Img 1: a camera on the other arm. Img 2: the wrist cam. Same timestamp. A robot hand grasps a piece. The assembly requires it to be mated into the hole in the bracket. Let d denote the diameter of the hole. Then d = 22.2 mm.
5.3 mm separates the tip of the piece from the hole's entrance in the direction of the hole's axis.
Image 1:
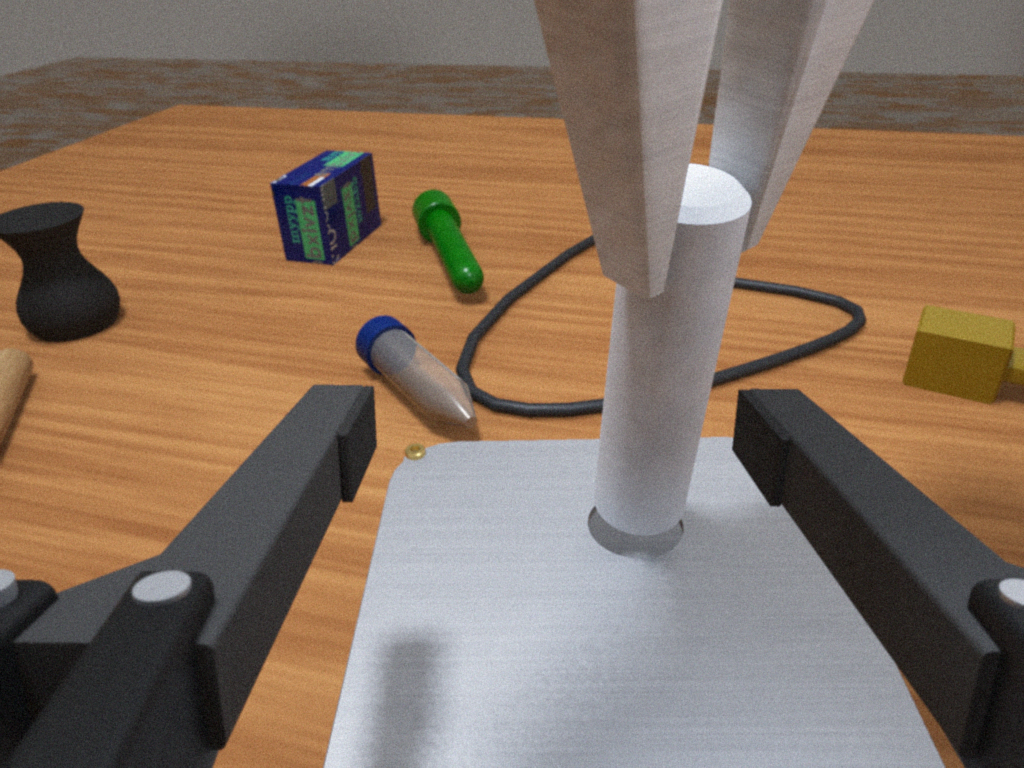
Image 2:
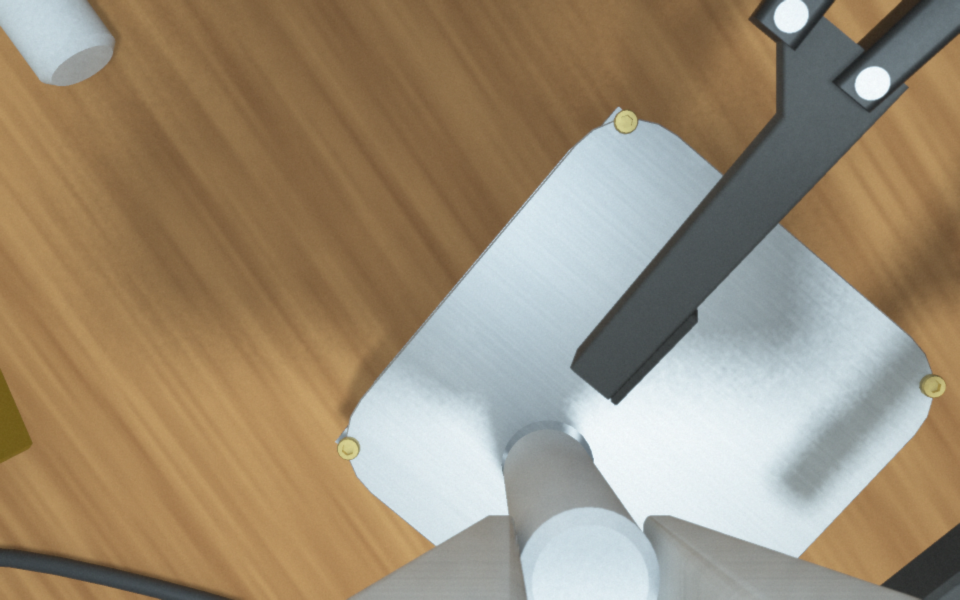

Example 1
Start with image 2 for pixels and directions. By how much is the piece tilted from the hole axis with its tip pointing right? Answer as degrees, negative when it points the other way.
-3
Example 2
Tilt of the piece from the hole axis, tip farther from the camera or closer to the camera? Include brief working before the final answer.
If it were straight, the piece would be seen about 18° from end-on
It's seen about 12° from end-on
Its rear end leans 18 - 12 = 6° closer to the camera, so its tip points farther from the camera
=> farther
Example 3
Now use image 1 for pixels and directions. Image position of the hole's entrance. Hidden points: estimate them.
(635, 523)
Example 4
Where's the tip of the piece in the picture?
(637, 506)
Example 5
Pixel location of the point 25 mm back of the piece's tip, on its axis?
(650, 425)
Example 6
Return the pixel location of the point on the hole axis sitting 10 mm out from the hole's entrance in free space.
(637, 491)
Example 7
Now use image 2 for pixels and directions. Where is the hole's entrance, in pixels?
(547, 465)
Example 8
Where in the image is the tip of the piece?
(547, 472)
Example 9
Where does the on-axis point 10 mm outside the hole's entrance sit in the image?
(549, 478)
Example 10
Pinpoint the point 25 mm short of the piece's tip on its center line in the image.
(556, 496)
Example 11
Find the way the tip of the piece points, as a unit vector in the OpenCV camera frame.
[0.00, 0.00, 1.00]
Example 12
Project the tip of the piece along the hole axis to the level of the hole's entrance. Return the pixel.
(546, 465)
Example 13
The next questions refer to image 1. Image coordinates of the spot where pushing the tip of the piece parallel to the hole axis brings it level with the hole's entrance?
(636, 523)
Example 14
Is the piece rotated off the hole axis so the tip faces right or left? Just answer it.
left
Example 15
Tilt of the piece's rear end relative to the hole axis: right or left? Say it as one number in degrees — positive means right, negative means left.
3
